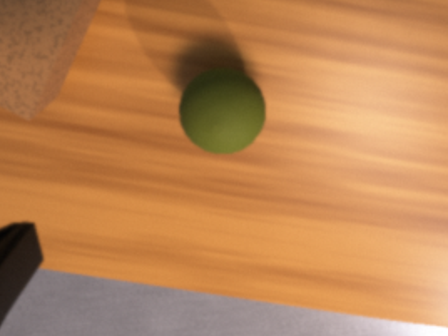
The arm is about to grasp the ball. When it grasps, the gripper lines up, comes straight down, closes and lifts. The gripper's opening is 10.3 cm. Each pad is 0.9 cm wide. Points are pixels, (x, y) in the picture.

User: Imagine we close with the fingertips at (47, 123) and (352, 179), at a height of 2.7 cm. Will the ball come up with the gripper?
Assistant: No
